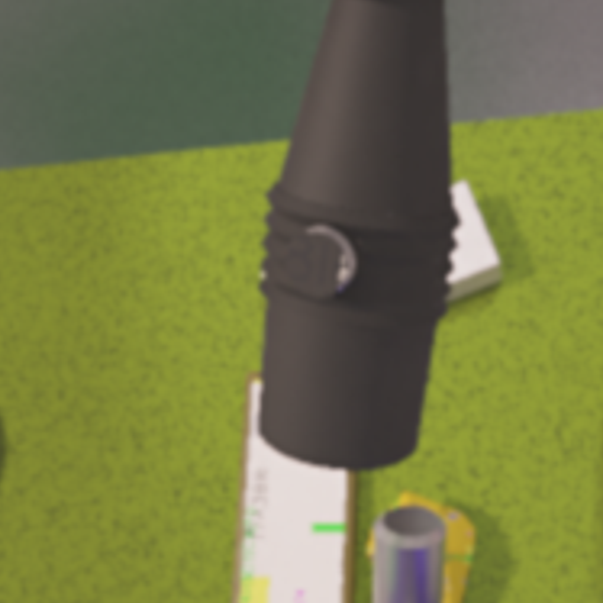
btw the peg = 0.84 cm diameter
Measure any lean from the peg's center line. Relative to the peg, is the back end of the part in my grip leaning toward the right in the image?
Yes
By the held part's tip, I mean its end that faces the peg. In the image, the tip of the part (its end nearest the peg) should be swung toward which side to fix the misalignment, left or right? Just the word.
right
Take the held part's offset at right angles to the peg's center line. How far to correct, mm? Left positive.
-9 mm
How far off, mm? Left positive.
9 mm
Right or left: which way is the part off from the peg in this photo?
It's off to the left.
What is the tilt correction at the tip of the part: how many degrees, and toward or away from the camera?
4° away from the camera
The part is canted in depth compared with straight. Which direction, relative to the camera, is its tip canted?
Toward the camera
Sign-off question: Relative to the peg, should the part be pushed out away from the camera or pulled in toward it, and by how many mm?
In toward the camera, 10 mm
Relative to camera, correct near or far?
Near
